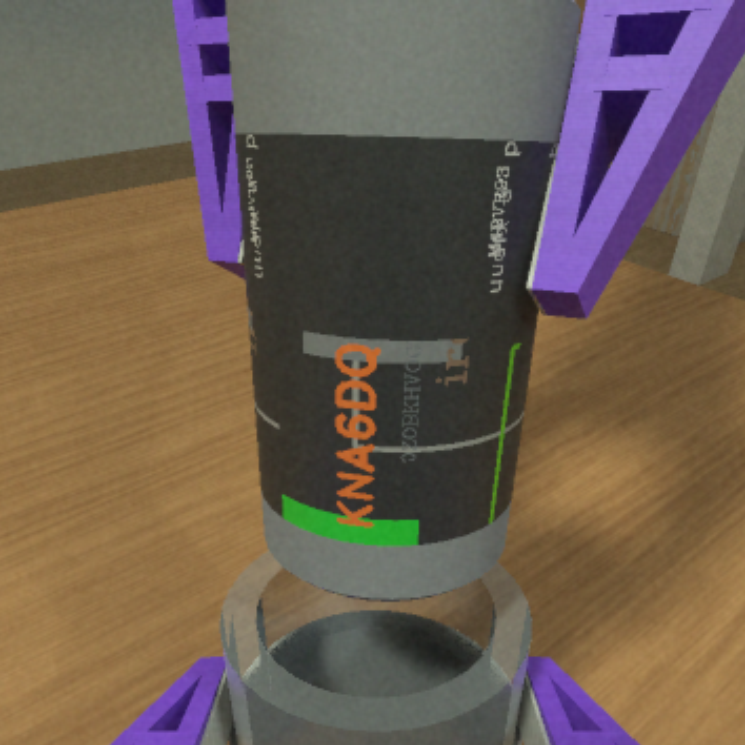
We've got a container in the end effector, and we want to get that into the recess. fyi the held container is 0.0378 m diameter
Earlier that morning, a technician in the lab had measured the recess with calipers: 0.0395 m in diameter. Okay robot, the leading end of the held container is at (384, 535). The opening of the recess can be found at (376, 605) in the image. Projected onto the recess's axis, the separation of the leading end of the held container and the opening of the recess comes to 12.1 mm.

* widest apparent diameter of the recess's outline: 240 px
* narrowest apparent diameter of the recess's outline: 158 px
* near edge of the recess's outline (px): (374, 697)
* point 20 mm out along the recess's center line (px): (377, 502)
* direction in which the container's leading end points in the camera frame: [-0.03, 0.88, 0.48]
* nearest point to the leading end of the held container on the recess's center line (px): (376, 545)
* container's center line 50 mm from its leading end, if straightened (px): (390, 191)
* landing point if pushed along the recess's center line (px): (383, 595)
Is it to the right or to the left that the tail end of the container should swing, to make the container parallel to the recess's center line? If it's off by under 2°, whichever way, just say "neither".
neither
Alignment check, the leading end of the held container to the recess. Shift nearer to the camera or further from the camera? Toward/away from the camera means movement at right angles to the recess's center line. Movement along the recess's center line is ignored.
nearer
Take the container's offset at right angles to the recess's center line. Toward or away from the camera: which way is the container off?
Away from the camera
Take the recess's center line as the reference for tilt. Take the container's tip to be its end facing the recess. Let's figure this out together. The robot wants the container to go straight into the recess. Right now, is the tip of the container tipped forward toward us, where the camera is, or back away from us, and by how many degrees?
Forward toward us, 2 degrees.
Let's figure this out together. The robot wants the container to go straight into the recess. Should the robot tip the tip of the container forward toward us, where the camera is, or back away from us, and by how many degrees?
Back away from us, 2 degrees.
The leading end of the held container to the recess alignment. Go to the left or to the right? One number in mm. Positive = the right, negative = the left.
-1.2
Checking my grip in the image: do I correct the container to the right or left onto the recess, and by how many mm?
Left, 1.2 mm
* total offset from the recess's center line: 2.9 mm
